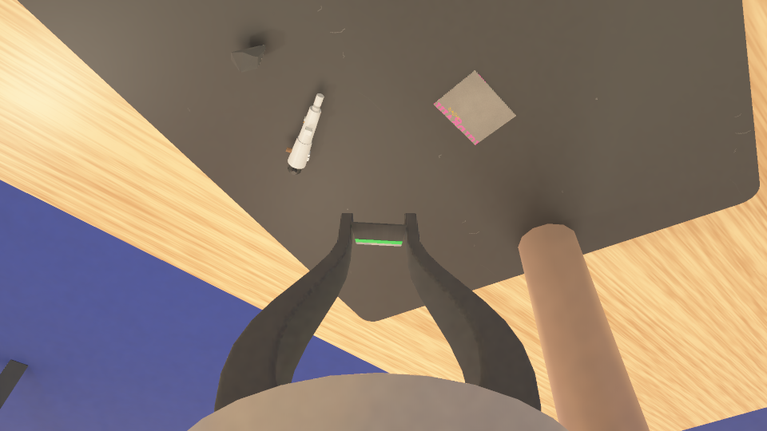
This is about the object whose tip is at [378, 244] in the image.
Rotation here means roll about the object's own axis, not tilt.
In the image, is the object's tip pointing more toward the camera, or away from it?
away
